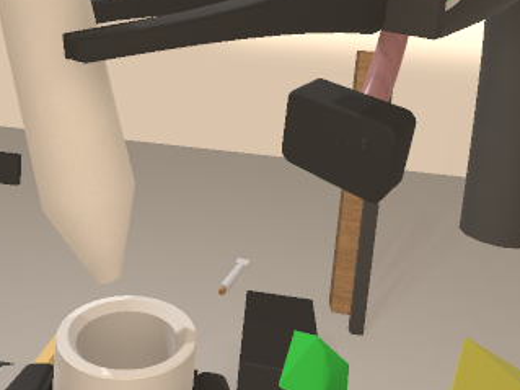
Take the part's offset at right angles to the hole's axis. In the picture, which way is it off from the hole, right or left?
left
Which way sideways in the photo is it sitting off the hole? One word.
left
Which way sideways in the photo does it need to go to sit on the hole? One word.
right
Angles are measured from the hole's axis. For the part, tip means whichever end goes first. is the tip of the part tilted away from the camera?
no
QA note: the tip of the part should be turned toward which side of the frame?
Left
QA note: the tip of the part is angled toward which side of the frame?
Right
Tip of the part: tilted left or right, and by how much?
Right by 17.6°
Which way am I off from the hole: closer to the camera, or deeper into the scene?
Deeper into the scene.
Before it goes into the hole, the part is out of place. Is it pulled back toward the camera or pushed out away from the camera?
Pushed out
